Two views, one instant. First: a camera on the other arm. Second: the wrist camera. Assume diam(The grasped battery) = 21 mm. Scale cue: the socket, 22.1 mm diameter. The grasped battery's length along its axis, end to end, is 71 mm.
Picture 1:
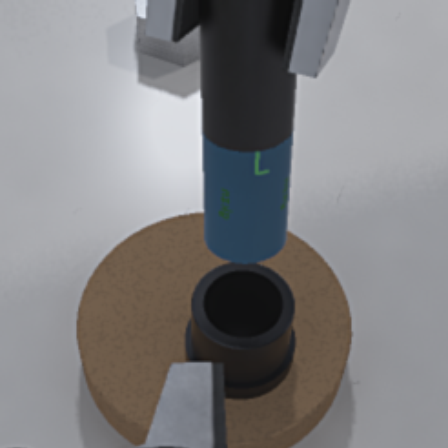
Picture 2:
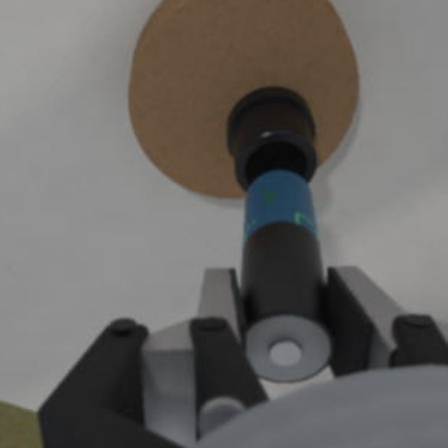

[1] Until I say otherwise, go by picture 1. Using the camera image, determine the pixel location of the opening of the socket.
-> (243, 303)
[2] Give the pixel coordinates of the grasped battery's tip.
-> (245, 237)
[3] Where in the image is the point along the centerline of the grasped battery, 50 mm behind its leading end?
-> (249, 49)
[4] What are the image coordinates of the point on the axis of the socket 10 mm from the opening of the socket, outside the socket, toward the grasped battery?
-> (244, 282)
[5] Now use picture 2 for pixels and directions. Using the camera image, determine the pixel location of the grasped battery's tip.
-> (278, 201)
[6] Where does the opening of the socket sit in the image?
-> (275, 168)
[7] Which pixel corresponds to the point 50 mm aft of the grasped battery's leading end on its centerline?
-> (282, 294)
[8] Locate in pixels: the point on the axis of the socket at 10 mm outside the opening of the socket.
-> (278, 186)
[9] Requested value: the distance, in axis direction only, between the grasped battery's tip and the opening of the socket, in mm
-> 23 mm
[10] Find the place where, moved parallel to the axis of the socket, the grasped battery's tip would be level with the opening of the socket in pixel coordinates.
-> (271, 158)
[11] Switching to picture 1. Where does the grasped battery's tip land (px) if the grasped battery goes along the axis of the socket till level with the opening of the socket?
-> (241, 289)
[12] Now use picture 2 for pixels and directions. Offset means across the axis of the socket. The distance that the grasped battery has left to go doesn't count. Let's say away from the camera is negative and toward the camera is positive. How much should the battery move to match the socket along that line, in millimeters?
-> -5 mm
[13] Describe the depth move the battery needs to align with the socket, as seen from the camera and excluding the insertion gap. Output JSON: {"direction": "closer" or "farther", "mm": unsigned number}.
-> {"direction": "farther", "mm": 5}
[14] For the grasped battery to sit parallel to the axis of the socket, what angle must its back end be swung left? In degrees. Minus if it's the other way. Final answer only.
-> -2.9
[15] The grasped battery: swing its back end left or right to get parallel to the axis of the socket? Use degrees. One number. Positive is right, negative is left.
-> 2.9
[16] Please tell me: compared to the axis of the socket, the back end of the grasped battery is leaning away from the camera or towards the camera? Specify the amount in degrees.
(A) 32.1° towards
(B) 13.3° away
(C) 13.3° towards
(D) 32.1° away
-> C
